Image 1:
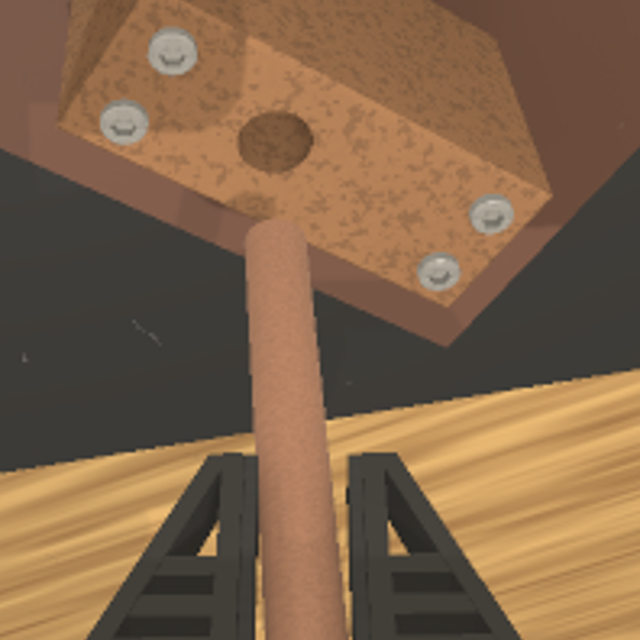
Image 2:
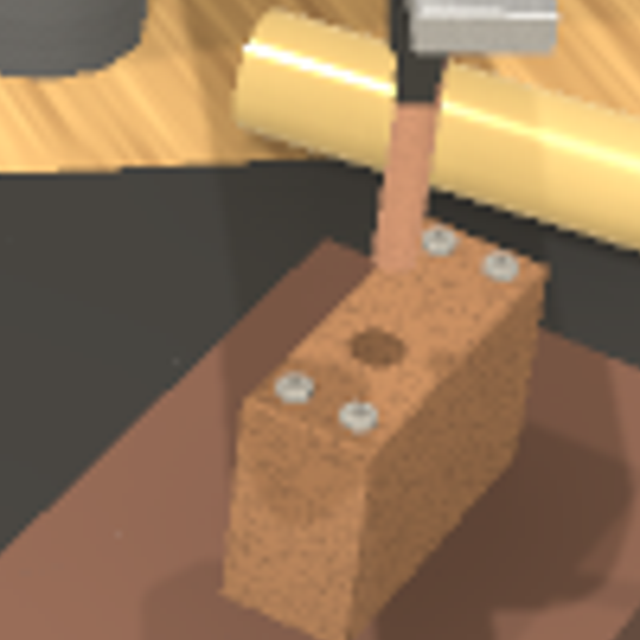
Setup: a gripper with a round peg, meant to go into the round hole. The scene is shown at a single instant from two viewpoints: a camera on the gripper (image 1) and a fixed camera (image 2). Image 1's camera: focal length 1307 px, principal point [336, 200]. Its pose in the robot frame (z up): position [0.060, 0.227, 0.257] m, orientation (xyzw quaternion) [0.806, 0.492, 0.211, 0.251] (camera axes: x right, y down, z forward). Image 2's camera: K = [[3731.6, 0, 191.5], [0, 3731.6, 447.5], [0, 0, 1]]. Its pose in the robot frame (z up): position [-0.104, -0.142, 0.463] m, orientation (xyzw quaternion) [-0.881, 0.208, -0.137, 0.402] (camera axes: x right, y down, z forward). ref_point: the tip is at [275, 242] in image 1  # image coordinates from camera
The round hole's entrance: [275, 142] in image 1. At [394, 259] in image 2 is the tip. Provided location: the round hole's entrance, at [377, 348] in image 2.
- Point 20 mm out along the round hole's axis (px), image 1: [287, 261]
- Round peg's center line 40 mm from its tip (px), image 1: [302, 582]
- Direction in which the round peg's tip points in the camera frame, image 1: [-0.09, -0.62, 0.78]
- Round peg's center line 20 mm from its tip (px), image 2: [412, 141]
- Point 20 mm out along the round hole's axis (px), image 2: [392, 234]
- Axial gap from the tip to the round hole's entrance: 16 mm
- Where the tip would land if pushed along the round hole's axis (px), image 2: [381, 352]
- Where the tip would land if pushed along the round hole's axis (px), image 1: [266, 147]
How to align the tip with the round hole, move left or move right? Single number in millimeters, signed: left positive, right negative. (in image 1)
-1
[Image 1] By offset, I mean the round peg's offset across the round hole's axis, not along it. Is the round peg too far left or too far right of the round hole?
left
